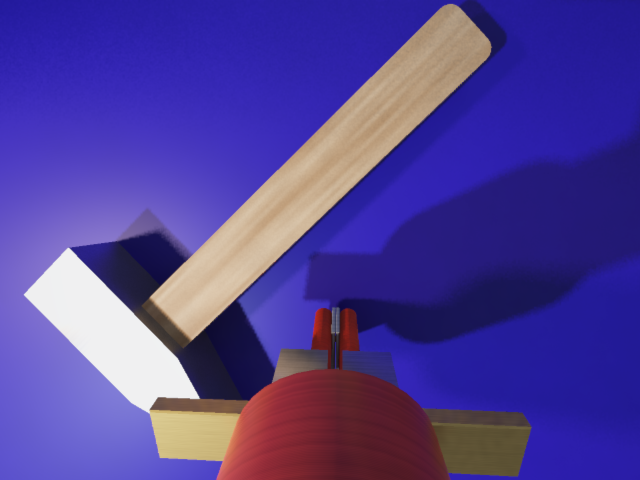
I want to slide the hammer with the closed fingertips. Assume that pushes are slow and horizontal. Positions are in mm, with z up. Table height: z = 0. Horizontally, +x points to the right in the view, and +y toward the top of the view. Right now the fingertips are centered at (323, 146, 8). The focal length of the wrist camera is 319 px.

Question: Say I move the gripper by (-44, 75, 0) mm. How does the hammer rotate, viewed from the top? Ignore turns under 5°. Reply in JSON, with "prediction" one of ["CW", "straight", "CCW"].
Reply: {"prediction": "CCW"}

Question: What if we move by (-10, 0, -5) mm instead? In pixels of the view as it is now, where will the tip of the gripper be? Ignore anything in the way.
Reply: (315, 321)
